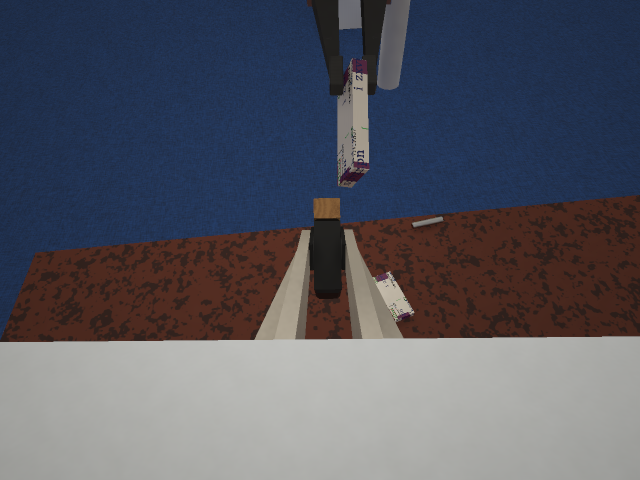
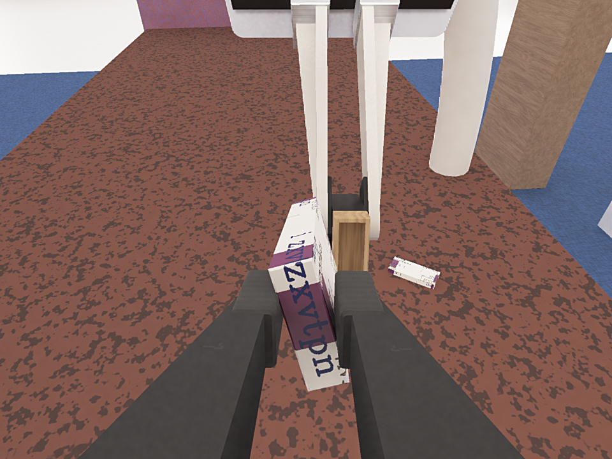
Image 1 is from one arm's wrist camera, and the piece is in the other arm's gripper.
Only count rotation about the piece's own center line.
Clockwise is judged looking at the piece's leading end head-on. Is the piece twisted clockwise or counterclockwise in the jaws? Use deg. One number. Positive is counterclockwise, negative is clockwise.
-16

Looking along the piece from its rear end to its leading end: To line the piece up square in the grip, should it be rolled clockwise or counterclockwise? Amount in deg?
clockwise, 16°
